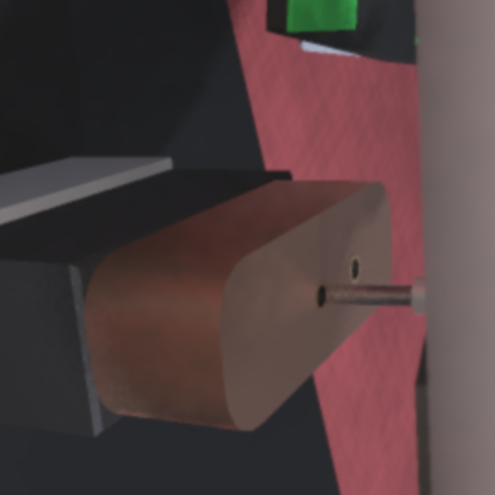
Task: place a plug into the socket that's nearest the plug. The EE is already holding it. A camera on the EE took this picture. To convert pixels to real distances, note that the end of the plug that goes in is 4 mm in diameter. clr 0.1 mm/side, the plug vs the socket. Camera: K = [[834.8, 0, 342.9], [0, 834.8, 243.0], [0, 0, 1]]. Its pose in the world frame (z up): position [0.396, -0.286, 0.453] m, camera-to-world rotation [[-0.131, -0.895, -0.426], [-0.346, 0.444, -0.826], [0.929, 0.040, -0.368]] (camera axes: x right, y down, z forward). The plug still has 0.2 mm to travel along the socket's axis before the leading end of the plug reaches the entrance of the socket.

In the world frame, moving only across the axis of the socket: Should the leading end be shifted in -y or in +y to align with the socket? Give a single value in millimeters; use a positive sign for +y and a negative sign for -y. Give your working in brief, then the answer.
Move down in the image ≈ 0.5 mm, along [-0.86, 0.52, 0.00]
Move away from the camera ≈ -2.0 mm, along [-0.52, -0.86, 0.00]
y: 0.5 × 0.52 + -2.0 × -0.86 = 2.0 mm
Answer: 2.0

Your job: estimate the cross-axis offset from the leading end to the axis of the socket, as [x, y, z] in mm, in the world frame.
[0.6, 2.0, 0.0]

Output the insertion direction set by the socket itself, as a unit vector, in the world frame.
[0.00, 0.00, -1.00]

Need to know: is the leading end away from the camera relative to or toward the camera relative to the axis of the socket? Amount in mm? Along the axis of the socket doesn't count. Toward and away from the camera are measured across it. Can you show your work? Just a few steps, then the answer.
Leading end at [326, 294], socket at [321, 296]
Gap along the axis ≈ 0.2 mm
Pushed straight in, it lands at [325, 294]
Its miss has a component of 4.1 px away from the camera
Scale that way ≈ 2.03 px/mm
Offset = 4.1 / 2.03 = 2.0 mm
Answer: 2.0 mm away
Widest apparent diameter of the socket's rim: 23 px
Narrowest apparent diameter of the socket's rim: 9 px
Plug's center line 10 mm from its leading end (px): [375, 295]
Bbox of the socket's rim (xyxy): [316, 285, 325, 307]
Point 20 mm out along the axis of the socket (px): [423, 303]
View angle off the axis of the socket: 67 deg
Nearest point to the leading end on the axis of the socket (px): [322, 296]
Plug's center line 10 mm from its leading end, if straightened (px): [375, 297]
